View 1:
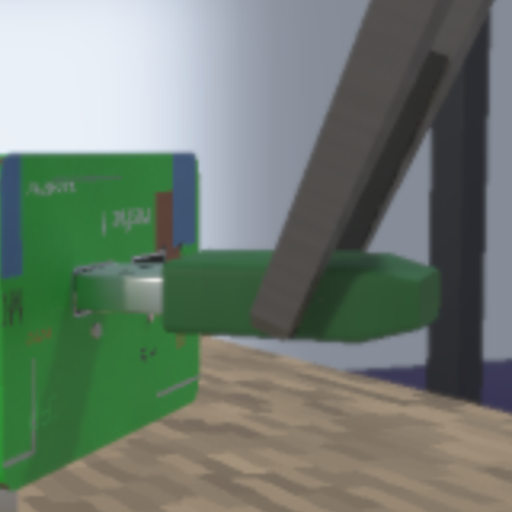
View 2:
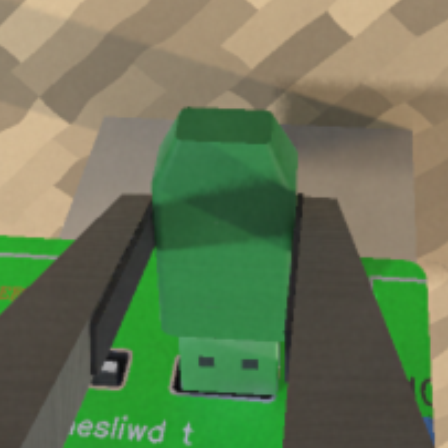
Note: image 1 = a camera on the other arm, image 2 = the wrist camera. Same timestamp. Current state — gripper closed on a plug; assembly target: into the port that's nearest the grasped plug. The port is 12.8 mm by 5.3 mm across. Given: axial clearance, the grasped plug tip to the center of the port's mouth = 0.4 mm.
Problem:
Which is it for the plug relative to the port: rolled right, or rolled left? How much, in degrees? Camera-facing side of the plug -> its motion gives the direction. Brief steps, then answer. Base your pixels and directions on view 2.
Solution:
Across its tip, its midline runs from (183, 375) to (278, 380)
Matched to the port, that would run from (183, 373) to (277, 383)
So it's rolled about 3° right
=> 3 deg right
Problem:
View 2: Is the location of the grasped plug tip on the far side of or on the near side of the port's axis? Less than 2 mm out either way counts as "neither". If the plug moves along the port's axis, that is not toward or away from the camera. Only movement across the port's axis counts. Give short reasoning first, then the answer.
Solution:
View 2: tip at (230, 378), port at (224, 377)
View 1: tip at (94, 286), port at (94, 288)
Let g be the gap along the axis, d the offset away from view 2's camera, and s the offset to the right in view 2
s ≈ 0.7 mm
In view 2 it looks -0.2 mm out along the axis: 0.61 g + 0.79 d = -0.2
In view 1 it looks 0.0 mm out along the axis: 0.92 g + 0.12 d - 0.37 s = 0.0
Solving: g = 0.3 mm, d = -0.5 mm
=> neither
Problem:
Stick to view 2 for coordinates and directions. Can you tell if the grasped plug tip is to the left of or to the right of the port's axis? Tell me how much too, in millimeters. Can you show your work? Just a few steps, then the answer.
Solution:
Tip at (230, 378), port at (224, 377)
Gap along the axis ≈ 0.4 mm
Pushed straight in, it lands at (230, 380)
Its miss has a component of 5.6 px right
Scale that way ≈ 7.91 px/mm
Offset = 5.6 / 7.91 = 0.7 mm
=> 0.7 mm right
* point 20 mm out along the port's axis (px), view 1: (249, 292)
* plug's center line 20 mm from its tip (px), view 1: (248, 291)
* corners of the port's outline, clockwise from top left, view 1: (73, 271), (113, 263), (113, 303), (74, 314)
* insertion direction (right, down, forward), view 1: [-0.87, -0.04, 0.49]
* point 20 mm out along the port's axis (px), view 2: (215, 263)
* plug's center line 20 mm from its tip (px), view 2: (227, 263)
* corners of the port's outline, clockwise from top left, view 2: (179, 355), (276, 363), (272, 399), (171, 391)
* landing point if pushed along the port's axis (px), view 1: (91, 286)
